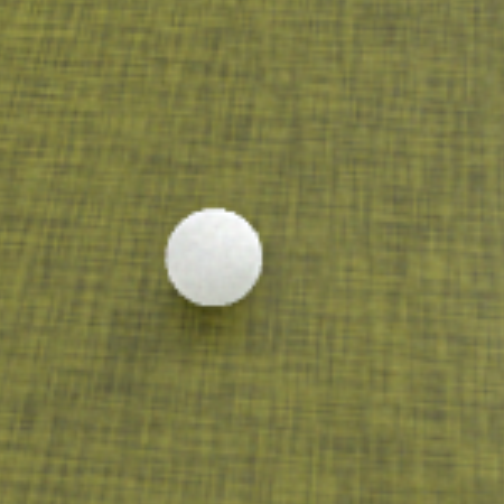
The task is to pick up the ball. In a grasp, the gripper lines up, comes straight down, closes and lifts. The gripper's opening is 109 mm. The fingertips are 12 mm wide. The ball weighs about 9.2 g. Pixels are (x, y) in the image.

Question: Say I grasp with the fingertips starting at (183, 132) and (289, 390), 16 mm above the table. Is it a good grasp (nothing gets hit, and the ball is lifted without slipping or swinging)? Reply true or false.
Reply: true
